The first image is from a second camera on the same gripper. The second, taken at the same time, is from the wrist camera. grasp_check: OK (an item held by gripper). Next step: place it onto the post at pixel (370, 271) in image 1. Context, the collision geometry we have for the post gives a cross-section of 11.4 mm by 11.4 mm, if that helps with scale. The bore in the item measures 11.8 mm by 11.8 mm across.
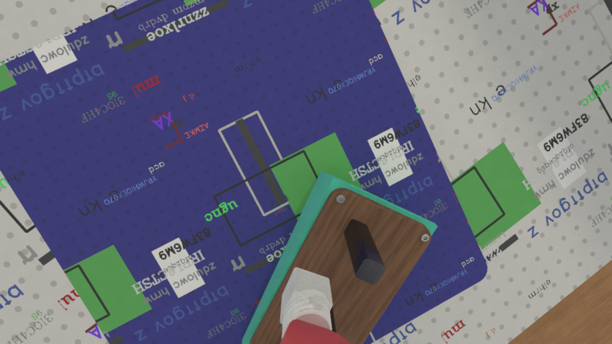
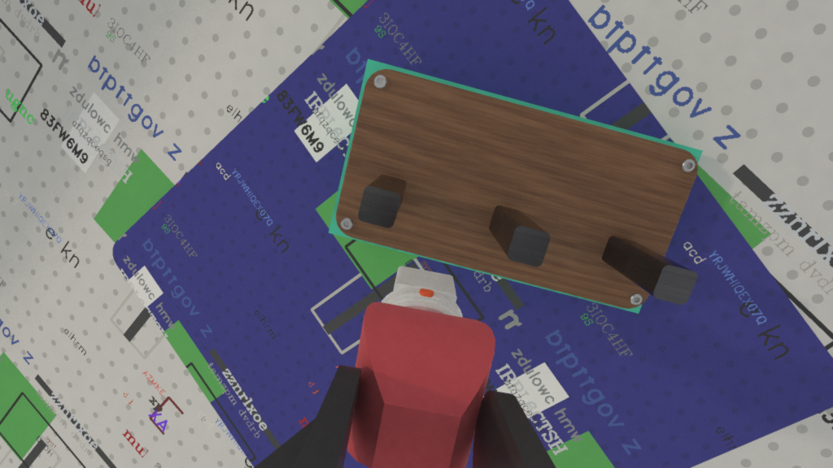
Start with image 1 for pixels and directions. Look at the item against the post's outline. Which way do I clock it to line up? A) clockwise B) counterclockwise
A
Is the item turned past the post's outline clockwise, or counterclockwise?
counterclockwise
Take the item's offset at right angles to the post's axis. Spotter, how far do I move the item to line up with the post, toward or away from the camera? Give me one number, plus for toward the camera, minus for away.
+1.5 mm
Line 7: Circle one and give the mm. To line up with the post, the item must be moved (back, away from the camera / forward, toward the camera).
Forward, toward the camera, 1.5 mm
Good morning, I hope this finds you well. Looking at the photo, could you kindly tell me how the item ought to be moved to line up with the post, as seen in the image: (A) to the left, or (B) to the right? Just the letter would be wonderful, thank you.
B
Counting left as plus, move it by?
-31.2 mm
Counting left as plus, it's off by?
31.2 mm
